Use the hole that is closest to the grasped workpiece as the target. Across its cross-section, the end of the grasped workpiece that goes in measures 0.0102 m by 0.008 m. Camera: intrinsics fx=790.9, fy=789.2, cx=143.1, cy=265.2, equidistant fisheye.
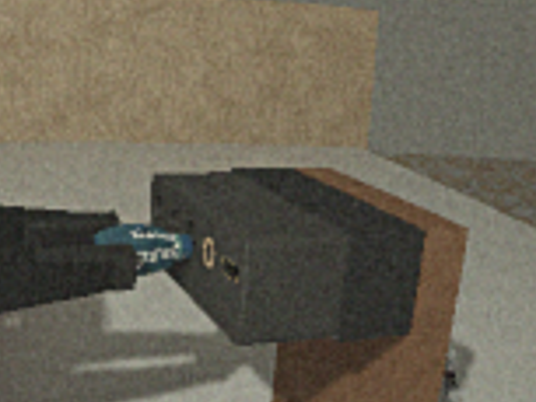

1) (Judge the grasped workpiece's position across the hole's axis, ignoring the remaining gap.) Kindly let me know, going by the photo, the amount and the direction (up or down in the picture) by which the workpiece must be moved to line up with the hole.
Up, 4.0 mm
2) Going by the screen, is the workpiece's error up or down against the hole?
The error is down on the screen.
